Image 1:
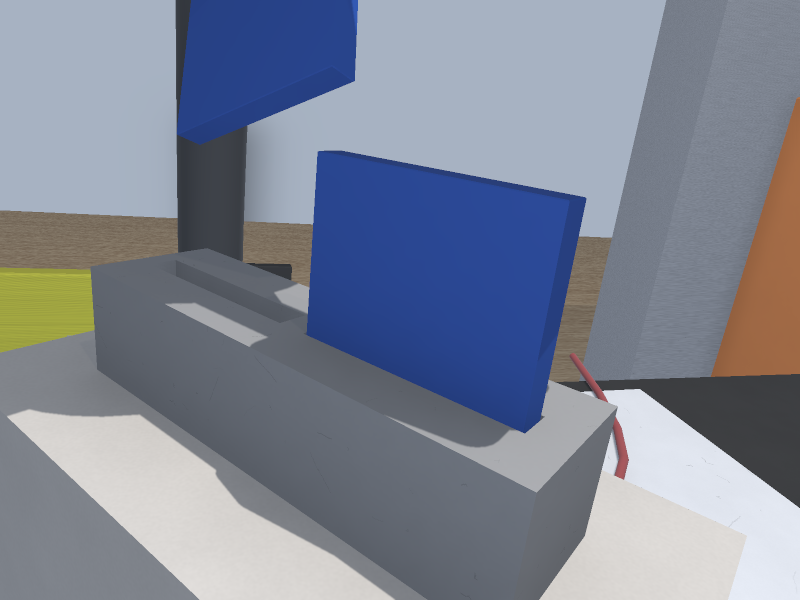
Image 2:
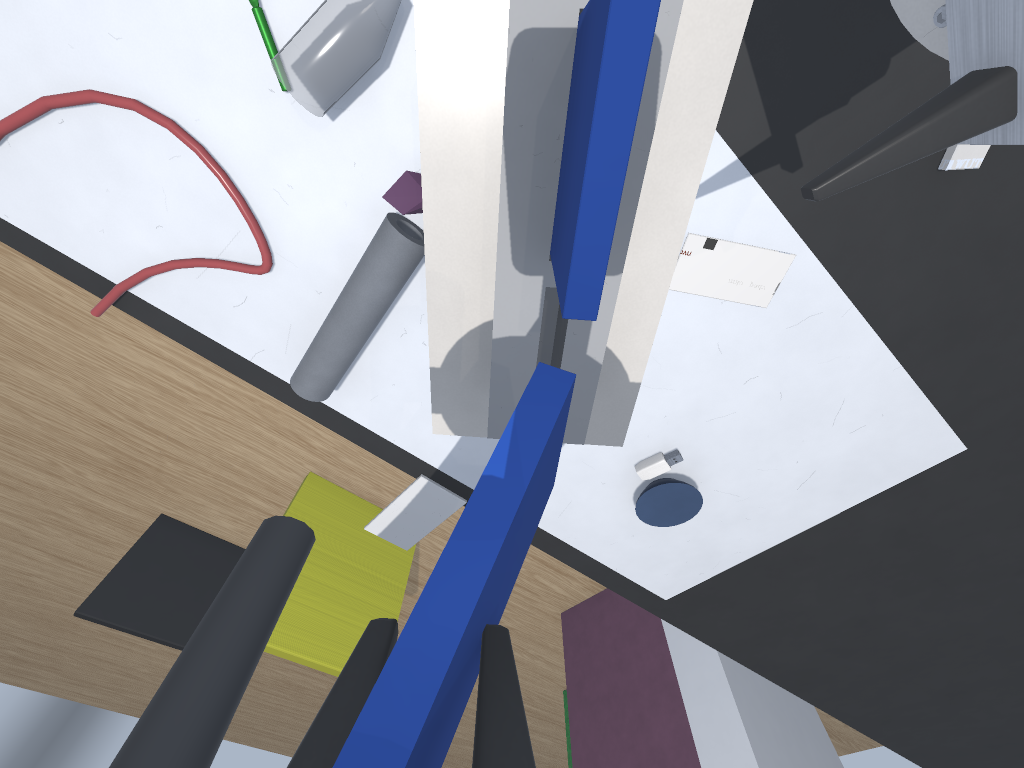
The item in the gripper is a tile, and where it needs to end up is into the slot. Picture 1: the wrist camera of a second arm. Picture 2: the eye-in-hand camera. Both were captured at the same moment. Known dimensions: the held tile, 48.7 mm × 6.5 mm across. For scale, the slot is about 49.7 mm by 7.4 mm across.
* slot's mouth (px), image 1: [221, 287]
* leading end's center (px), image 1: [257, 110]
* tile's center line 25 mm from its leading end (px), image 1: [265, 7]
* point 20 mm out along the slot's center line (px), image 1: [222, 204]
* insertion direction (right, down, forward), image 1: [-0.10, 0.94, 0.32]
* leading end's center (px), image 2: [548, 436]
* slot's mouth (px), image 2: [548, 366]
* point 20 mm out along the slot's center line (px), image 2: [552, 405]
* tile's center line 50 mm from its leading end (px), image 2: [428, 711]
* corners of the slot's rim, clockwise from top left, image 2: [545, 286], [573, 289], [550, 430], [528, 428]
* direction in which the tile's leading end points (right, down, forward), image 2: [0.40, -0.75, 0.52]
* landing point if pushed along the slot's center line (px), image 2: [540, 343]
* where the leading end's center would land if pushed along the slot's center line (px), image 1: [252, 293]

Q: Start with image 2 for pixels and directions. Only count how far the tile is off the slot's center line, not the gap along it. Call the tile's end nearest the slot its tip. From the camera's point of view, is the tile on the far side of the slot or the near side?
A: The near side

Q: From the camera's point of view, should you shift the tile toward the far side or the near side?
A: The far side

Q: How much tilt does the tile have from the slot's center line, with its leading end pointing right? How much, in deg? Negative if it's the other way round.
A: 25

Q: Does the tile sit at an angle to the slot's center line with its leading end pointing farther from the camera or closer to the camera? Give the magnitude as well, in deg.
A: closer, 19°

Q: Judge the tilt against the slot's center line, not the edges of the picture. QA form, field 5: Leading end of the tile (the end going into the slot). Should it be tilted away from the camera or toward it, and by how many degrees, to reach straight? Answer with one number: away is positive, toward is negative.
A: 19°
